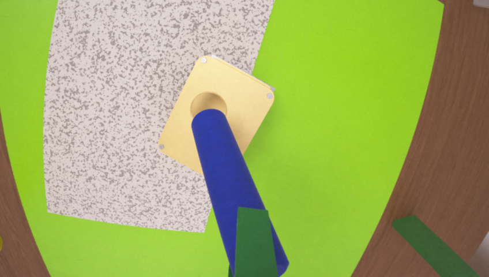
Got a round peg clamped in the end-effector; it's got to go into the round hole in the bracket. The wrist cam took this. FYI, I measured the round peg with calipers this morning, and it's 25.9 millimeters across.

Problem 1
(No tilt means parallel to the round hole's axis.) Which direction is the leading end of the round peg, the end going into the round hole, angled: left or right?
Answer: left
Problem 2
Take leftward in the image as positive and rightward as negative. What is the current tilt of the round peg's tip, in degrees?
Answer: 19.8°
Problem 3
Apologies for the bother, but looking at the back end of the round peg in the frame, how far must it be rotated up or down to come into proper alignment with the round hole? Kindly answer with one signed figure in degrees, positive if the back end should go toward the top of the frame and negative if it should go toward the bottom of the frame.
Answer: +25.4°
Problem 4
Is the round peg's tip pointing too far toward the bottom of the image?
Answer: No
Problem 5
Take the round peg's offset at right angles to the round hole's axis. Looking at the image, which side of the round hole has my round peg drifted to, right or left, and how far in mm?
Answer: Right, 9 mm
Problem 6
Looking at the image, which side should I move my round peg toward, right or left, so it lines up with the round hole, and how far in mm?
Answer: Left, 9 mm
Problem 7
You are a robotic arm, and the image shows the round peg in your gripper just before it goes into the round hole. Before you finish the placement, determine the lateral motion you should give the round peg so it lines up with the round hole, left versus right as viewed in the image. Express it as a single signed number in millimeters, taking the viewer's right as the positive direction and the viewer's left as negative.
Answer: -9 mm
